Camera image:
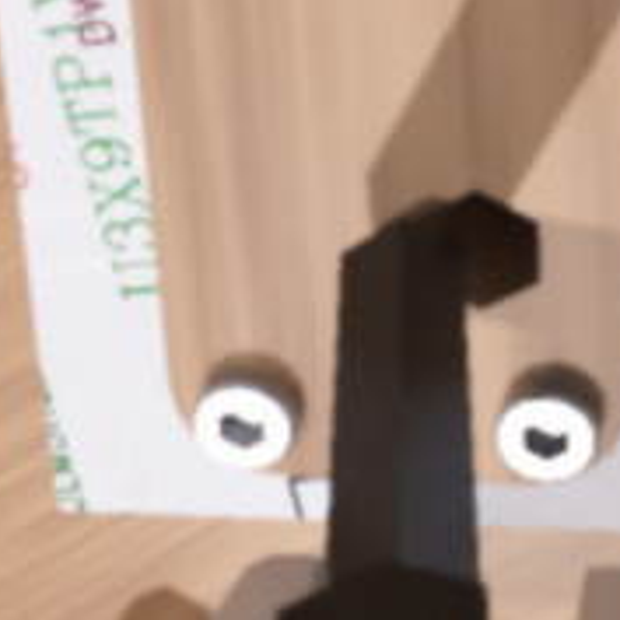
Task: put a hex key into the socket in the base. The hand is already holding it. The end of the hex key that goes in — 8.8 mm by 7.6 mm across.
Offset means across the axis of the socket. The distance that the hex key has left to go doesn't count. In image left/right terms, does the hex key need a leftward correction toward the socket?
No

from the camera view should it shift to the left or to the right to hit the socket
to the right

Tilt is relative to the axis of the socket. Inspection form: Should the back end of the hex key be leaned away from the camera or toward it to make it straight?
The back end should be leaned 8° away from the camera.

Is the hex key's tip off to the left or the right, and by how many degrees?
The left, 11°

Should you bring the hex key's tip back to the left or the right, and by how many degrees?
The right, 11°

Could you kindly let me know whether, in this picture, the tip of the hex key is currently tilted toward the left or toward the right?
The tip is tilted toward the left.
